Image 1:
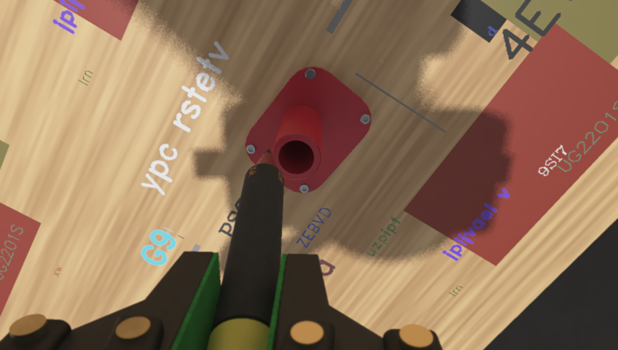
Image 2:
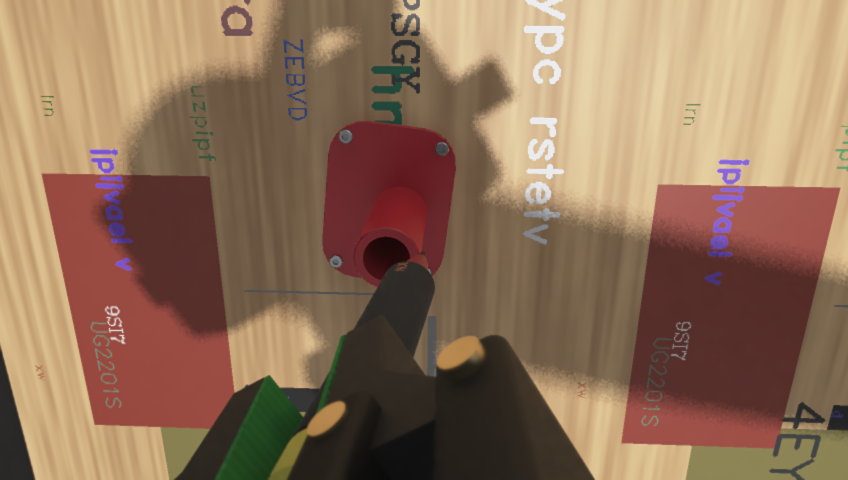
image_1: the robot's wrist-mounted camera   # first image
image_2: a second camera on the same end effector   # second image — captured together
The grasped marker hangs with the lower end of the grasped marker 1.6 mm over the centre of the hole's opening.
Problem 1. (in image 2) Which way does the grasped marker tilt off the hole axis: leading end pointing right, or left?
right
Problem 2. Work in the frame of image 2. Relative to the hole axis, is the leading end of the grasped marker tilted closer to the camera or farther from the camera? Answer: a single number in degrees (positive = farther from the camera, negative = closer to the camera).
1
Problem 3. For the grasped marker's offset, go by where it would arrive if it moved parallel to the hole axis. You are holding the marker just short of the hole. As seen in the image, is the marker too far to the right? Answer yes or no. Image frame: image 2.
Yes
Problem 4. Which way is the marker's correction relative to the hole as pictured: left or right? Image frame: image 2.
Left
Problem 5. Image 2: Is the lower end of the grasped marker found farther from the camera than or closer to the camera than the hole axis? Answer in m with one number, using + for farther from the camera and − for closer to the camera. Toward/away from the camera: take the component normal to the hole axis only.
-0.0044
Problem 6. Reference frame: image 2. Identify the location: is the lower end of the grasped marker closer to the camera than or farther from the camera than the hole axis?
closer
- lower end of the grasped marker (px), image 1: [268, 150]
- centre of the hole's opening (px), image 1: [296, 157]
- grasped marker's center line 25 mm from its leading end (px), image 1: [264, 183]
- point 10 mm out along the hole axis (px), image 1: [294, 167]
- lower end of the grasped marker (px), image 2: [423, 253]
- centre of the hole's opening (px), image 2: [386, 259]
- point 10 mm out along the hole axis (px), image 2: [382, 273]
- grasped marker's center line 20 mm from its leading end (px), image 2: [411, 280]
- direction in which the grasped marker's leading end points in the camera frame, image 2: [0.14, -0.30, 0.94]
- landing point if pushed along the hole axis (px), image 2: [423, 251]
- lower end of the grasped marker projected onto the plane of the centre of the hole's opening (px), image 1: [268, 149]
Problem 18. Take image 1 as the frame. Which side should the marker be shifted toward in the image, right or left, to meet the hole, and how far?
Right, 10.3 mm
